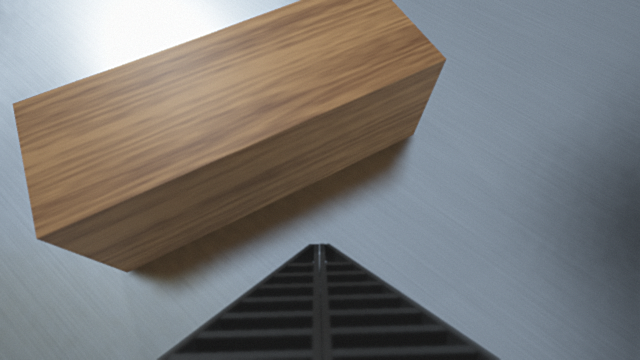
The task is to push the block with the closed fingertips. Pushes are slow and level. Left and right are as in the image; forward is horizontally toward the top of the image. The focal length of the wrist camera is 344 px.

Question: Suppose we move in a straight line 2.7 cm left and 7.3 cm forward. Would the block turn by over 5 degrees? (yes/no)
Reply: yes

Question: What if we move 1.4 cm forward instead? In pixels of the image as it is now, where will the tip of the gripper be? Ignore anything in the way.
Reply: (319, 213)

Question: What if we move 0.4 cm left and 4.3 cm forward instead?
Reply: (309, 144)

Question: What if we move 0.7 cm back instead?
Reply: (319, 271)
